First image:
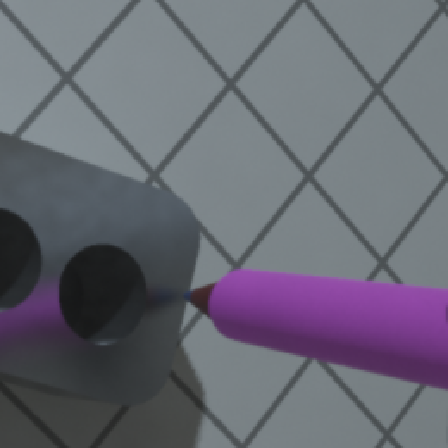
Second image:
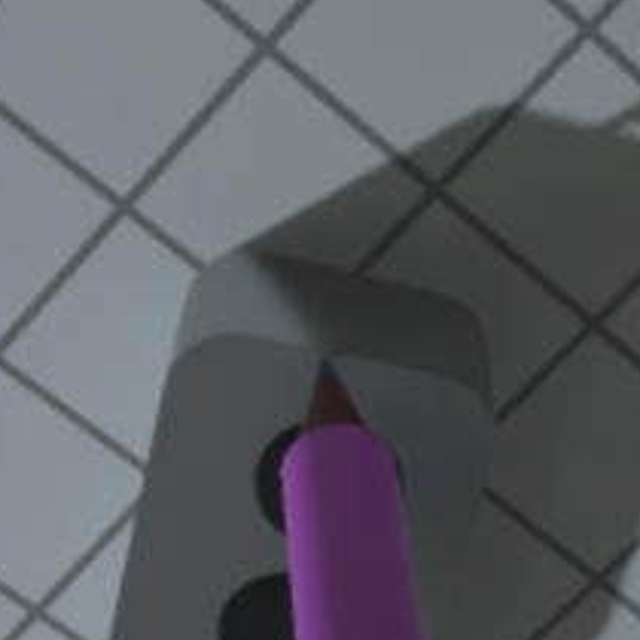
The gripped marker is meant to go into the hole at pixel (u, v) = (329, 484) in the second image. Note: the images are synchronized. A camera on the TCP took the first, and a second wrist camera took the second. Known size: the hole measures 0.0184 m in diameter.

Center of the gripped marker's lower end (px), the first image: (186, 295)
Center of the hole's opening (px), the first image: (103, 294)
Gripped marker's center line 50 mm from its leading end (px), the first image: (342, 321)
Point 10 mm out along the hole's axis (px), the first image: (131, 292)
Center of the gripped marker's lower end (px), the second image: (325, 365)
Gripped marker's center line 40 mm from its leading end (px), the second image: (352, 576)
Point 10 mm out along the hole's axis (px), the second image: (326, 525)
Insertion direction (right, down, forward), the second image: [-0.04, -0.46, 0.89]
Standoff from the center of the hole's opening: 1.2 mm
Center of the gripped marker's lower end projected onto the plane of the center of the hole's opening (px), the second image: (325, 360)
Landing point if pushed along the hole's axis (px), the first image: (182, 295)
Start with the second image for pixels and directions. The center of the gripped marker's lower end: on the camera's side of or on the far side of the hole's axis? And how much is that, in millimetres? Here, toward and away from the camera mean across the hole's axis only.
Camera's side, 16.7 mm
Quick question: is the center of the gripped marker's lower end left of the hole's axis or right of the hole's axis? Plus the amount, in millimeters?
Left, 1.5 mm
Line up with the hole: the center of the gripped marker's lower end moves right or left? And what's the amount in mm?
Right, 1.5 mm
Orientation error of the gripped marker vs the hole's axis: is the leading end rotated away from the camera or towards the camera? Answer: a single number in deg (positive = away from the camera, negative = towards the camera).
-7.0
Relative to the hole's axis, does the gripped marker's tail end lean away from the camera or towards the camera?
Away
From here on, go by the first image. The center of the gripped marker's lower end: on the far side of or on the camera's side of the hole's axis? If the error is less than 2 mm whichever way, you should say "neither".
Far side
